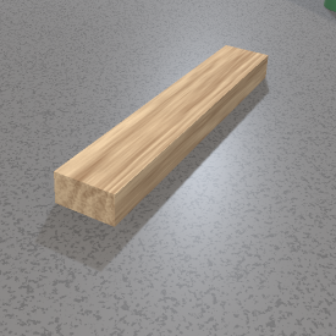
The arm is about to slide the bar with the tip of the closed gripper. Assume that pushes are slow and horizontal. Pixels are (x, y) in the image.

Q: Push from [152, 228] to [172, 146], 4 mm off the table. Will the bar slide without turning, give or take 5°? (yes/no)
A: no
